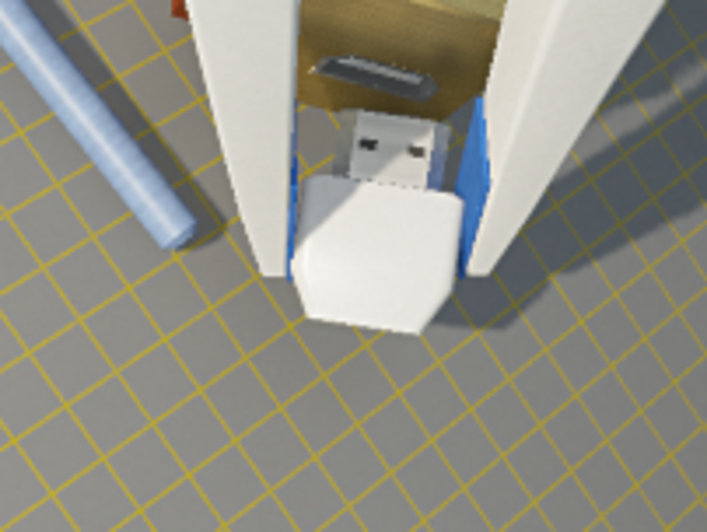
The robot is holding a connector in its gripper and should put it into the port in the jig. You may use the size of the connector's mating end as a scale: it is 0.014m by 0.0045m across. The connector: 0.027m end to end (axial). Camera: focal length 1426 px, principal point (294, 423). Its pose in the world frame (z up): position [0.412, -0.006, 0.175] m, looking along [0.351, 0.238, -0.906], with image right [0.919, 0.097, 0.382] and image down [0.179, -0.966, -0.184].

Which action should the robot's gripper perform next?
Tilt the connector's rear end 4.7° right and 14.7° toward the camera, pivoting on its tip. Twist it 20.8° clockwise, as seen from its rear end. Shift the connector 2.4 mm left and 1.3 mm toward the camera. Then slide it straight in.
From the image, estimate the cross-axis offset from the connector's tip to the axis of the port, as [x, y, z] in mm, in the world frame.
[-2.7, 0.0, 0.1]
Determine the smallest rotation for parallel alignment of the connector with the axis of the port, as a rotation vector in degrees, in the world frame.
[-15, 0, -2]
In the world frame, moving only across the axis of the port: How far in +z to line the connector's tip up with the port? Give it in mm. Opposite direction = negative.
0.1
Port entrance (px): (379, 76)
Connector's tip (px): (396, 117)
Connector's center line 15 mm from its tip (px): (378, 234)
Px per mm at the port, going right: 7.9
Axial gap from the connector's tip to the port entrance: 4.9 mm
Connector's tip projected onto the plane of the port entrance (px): (398, 82)
